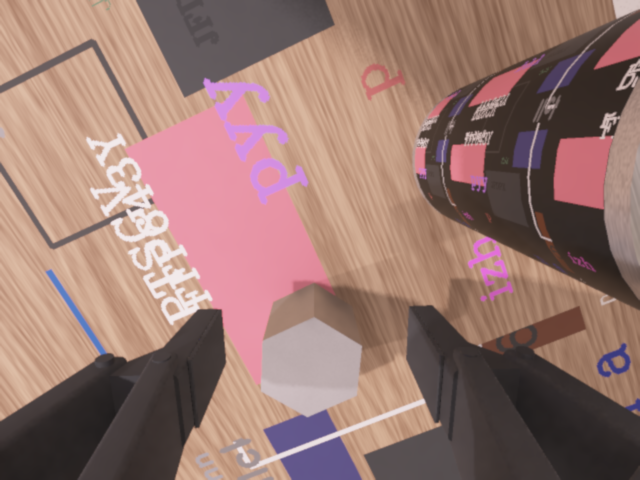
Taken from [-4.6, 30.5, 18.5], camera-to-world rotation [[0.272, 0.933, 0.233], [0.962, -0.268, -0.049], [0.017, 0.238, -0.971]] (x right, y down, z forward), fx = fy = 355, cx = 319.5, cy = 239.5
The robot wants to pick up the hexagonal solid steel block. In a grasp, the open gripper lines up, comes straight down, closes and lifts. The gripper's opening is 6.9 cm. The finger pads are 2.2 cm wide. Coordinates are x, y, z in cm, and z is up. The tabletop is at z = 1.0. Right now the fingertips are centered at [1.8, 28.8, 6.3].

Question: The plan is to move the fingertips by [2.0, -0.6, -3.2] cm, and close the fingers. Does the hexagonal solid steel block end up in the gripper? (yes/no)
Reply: yes

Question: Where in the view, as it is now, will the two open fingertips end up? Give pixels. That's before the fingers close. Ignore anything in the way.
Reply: [241, 342] and [386, 340]

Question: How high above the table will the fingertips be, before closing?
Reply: 2.2 cm

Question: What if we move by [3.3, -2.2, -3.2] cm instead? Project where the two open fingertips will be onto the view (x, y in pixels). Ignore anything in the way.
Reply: [220, 374] and [362, 371]

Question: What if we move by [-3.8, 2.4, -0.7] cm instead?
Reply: [257, 218] and [444, 216]

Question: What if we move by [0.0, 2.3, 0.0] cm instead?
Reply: [282, 320] and [465, 317]

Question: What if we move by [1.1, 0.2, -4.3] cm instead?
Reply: [255, 310] and [392, 308]
